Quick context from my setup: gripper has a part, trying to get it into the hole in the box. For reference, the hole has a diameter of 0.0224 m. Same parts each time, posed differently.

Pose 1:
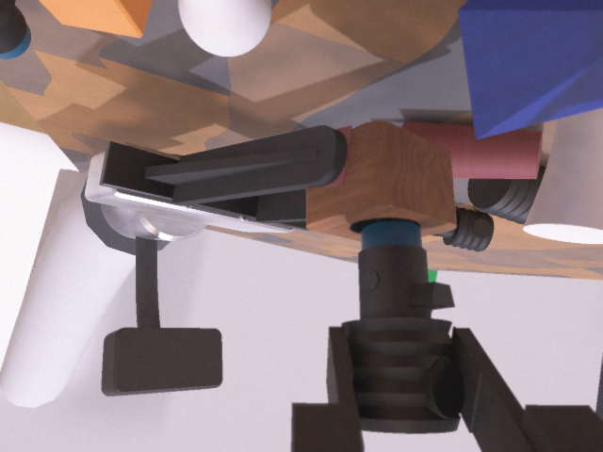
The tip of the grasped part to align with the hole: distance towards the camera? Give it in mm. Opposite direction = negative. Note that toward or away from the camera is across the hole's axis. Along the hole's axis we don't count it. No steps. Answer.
2
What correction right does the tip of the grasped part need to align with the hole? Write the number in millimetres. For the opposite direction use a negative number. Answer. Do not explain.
-2
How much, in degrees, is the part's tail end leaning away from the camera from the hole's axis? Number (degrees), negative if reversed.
-2
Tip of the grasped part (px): [390, 230]
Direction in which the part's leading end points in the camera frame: [0.01, -0.95, 0.31]

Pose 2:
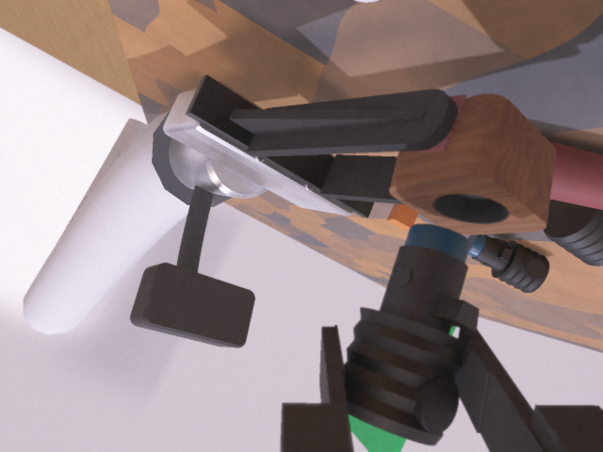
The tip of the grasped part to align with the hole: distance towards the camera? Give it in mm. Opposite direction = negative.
4
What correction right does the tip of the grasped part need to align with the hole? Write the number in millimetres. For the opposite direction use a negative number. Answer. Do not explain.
7
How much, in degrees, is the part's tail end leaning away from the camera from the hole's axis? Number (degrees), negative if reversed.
3
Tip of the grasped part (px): [440, 235]
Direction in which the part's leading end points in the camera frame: [0.34, -0.92, 0.21]

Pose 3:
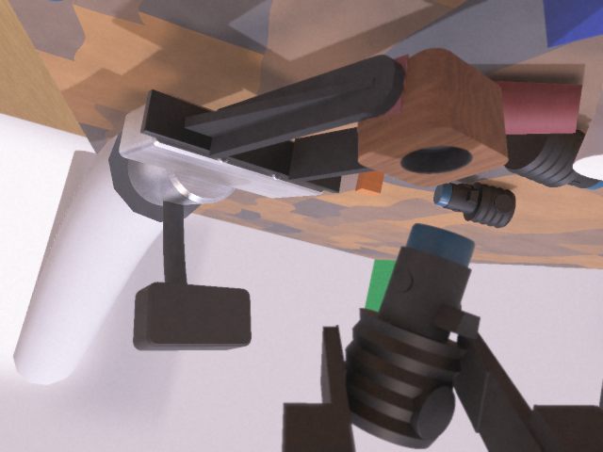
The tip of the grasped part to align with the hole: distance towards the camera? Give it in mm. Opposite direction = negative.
-4
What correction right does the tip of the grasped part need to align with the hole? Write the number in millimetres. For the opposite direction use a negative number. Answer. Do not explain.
-1
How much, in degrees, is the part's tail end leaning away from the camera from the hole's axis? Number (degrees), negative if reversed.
7
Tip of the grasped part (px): [444, 233]
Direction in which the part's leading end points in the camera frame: [0.33, -0.94, 0.04]

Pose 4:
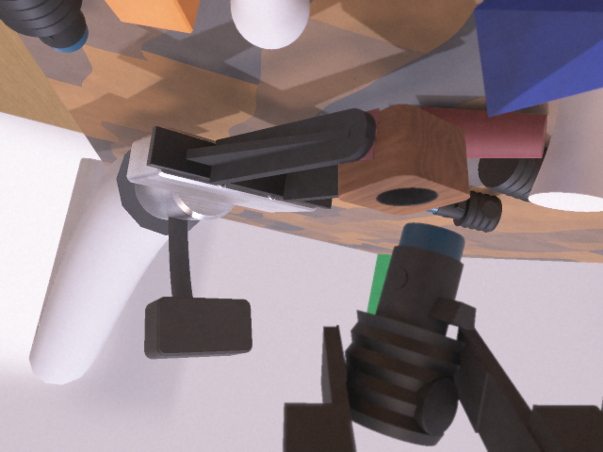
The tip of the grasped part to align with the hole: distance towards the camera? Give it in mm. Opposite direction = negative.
-23
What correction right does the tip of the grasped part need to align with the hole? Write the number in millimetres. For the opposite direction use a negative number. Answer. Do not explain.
-9
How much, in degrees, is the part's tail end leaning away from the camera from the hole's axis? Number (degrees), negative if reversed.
0
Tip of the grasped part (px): [434, 232]
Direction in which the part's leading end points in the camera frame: [0.29, -0.94, 0.16]

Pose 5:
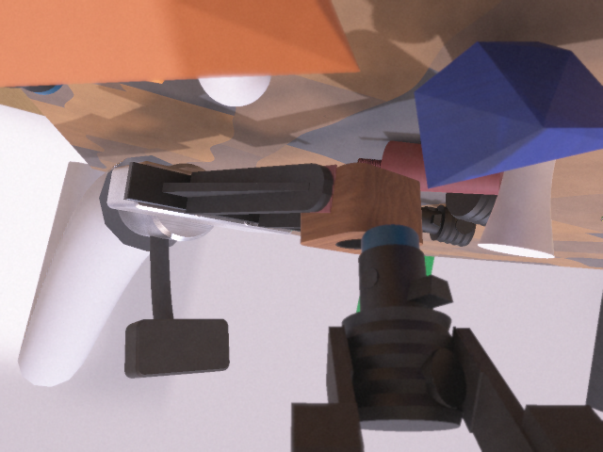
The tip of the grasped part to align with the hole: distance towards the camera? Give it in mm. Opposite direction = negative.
-26
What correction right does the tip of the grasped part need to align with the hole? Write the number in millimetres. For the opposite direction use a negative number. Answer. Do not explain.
-9
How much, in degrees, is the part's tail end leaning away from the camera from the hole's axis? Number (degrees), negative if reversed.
-15
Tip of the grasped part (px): [389, 237]
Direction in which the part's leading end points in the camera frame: [0.03, -0.88, 0.48]

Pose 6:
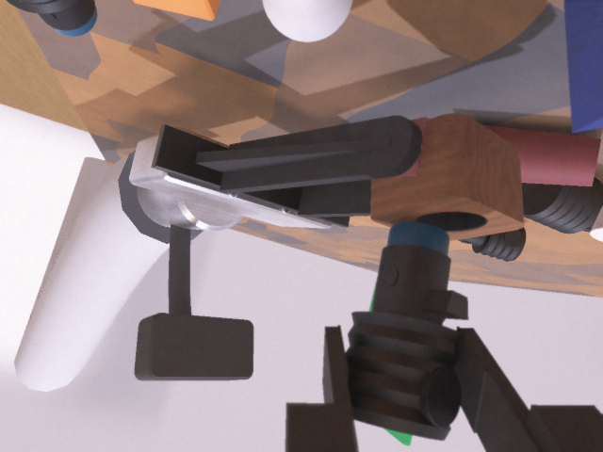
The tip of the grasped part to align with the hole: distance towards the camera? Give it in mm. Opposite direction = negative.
0
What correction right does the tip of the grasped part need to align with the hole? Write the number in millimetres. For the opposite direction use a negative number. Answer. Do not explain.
10
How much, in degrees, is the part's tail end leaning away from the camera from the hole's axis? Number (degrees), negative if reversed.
-4
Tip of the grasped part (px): [419, 232]
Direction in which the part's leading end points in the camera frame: [0.22, -0.93, 0.29]
